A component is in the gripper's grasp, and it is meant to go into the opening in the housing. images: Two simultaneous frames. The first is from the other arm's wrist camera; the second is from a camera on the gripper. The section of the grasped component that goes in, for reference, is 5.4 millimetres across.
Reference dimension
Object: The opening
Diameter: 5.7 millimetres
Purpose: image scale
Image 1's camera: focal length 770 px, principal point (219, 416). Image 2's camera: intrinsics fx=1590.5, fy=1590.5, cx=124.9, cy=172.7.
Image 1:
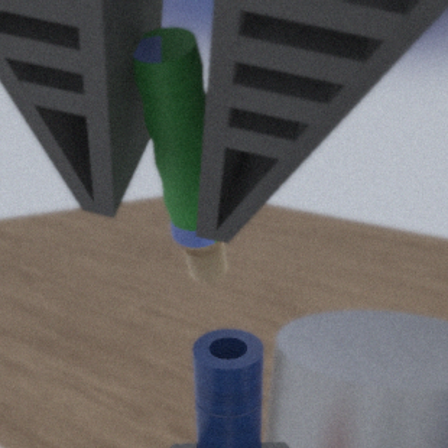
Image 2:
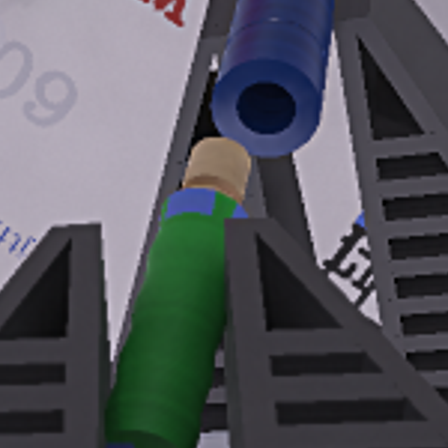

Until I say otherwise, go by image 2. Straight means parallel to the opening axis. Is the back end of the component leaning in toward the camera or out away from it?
away
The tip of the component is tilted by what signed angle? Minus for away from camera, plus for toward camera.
+16°
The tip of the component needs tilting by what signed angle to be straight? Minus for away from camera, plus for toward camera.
-16°
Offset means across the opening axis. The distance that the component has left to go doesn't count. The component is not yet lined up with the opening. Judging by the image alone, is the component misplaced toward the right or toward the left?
Toward the left
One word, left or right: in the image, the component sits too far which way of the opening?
left
